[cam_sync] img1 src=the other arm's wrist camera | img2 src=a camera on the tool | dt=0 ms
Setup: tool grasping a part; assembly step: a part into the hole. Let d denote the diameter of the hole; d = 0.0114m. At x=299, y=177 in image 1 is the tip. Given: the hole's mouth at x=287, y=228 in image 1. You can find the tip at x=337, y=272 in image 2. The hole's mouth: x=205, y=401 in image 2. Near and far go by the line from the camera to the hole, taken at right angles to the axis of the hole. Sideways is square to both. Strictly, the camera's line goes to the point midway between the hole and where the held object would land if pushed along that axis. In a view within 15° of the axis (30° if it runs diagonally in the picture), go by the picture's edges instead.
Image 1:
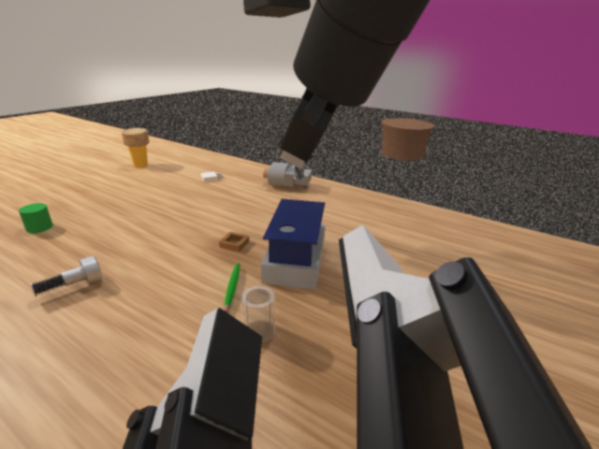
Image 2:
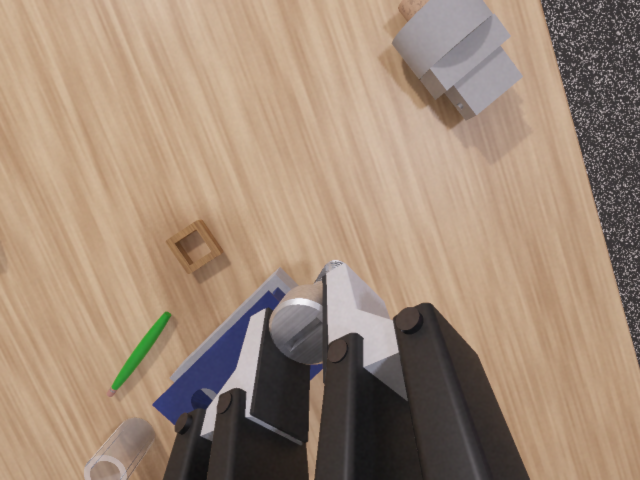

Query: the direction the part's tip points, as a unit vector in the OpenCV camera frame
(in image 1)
[0.06, 0.69, 0.72]
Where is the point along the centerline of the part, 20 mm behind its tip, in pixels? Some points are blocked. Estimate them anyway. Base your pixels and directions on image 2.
x=322, y=299
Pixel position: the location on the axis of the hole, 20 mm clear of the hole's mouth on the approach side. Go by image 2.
x=186, y=435
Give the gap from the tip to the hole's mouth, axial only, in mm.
10.7
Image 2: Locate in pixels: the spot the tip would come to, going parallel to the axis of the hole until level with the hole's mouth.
x=336, y=266
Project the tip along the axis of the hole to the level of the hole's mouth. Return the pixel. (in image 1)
x=299, y=188
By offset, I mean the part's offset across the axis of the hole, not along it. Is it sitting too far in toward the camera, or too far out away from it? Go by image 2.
Too far in toward the camera
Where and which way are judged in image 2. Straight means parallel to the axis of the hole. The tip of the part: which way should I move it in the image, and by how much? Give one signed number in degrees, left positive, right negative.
10°
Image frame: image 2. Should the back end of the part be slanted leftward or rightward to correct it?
It should be slanted rightward.
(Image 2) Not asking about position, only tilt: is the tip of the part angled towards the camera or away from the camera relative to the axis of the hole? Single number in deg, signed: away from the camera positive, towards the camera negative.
-16
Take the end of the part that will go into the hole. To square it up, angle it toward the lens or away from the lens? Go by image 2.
Away from the lens
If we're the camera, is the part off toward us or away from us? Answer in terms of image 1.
away from us
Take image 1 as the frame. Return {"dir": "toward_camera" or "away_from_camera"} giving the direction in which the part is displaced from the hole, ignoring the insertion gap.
{"dir": "away_from_camera"}
